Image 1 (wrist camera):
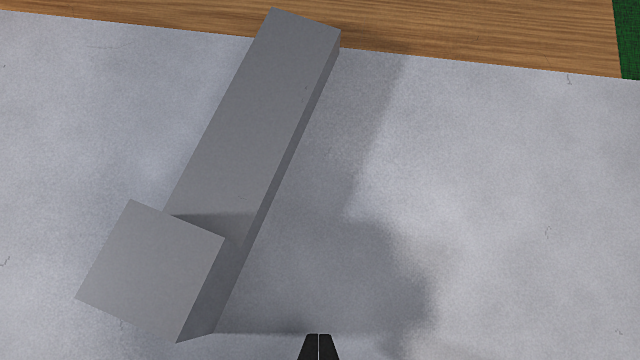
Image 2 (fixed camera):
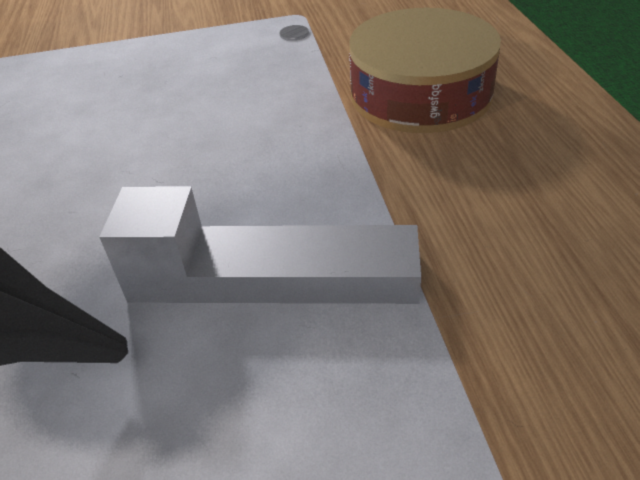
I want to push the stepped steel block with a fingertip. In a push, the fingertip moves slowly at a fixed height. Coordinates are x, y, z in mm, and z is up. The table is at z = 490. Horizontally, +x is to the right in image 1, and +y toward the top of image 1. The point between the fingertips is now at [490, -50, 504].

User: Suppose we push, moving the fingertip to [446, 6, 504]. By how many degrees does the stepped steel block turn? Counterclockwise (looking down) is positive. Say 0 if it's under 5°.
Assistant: -20

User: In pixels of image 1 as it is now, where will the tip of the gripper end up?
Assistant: [200, 174]

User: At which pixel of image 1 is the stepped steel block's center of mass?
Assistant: [227, 181]

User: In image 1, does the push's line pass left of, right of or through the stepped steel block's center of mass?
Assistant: Left of it
